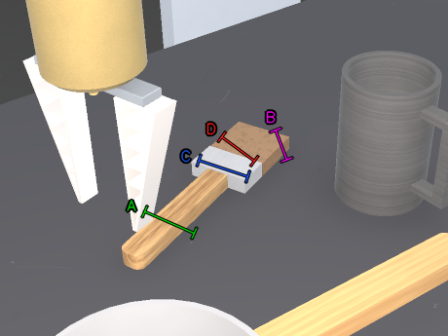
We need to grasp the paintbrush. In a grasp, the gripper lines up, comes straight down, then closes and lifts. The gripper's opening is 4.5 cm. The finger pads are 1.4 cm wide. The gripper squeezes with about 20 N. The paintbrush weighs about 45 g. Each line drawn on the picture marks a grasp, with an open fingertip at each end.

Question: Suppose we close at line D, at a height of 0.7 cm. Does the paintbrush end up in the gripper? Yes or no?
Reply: No
